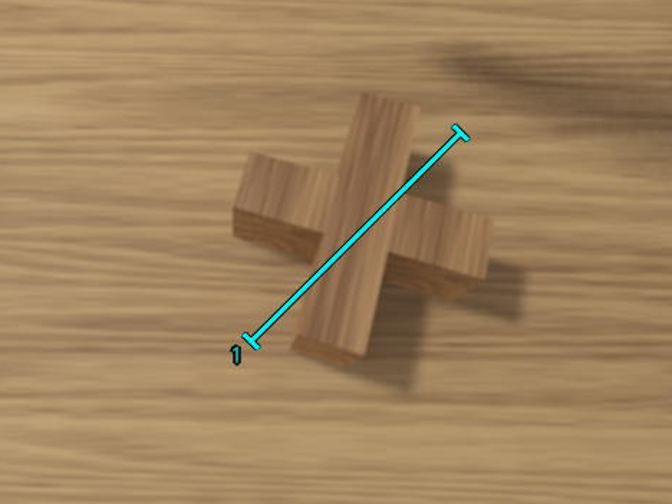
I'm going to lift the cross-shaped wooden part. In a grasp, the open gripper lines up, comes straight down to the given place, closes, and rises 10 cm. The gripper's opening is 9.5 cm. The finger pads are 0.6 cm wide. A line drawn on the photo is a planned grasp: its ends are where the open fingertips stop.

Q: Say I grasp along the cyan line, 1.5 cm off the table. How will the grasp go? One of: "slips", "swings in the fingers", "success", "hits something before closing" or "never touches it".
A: success
